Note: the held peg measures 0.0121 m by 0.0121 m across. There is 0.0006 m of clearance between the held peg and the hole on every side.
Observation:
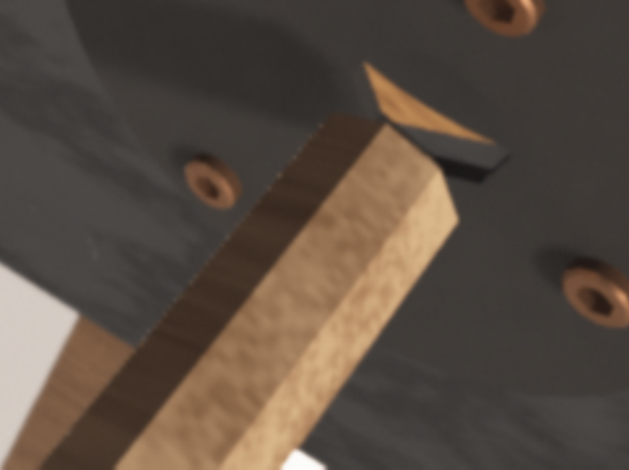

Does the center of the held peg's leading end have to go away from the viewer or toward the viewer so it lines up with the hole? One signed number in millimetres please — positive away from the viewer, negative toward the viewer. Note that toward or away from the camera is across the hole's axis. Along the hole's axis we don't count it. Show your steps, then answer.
Tip at (387, 170), hole at (428, 114)
Gap along the axis ≈ 6.9 mm
Pushed straight in, it lands at (429, 115)
Its miss has a component of 0.2 px away from the viewer
Scale that way ≈ 7.18 px/mm
Offset = 0.2 / 7.18 = 0.0 mm
Answer: 0.0
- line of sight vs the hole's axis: 53°
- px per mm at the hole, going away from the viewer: 7.2
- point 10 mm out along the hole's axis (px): (367, 195)
